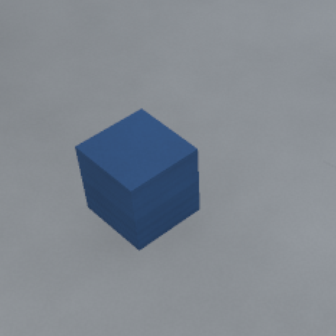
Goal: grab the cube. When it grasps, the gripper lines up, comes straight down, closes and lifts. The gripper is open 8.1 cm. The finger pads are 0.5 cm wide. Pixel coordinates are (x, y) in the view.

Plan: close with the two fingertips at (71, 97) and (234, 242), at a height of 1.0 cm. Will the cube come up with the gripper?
Yes.
